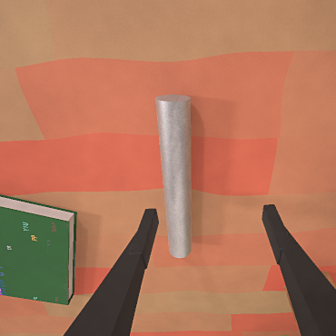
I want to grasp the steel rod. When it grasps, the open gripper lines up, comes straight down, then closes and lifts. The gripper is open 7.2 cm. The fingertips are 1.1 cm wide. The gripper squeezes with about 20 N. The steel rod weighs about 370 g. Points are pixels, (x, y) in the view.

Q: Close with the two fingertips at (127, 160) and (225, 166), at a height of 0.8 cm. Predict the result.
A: It's held firmly, and lifts cleanly.
